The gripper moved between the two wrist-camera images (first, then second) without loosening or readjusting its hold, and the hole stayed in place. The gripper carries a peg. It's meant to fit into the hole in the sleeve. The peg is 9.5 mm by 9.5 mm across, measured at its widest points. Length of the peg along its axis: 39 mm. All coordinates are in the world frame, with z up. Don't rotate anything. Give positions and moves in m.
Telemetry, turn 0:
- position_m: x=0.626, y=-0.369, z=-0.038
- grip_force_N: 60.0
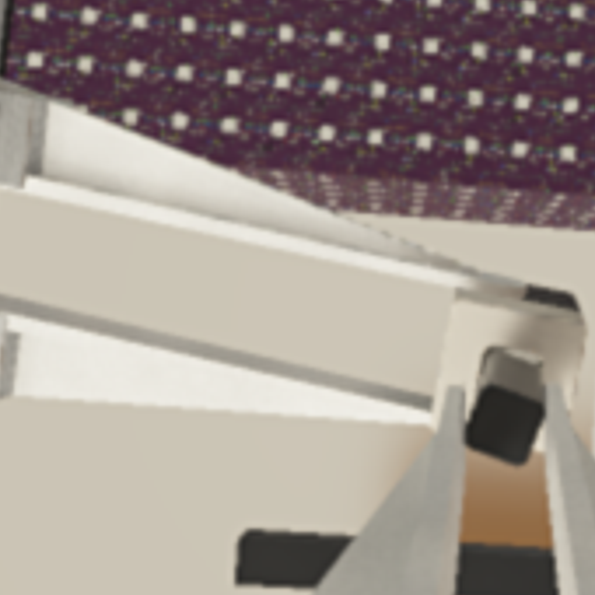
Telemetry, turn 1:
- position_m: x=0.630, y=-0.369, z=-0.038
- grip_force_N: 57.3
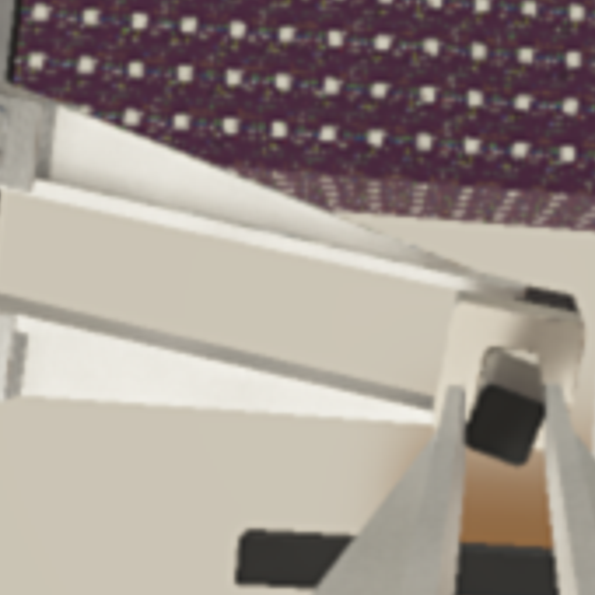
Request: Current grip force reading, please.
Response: 57.3 N

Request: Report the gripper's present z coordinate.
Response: -0.038 m

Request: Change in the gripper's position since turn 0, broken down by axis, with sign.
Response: x=0.004, y=0.000, z=0.000
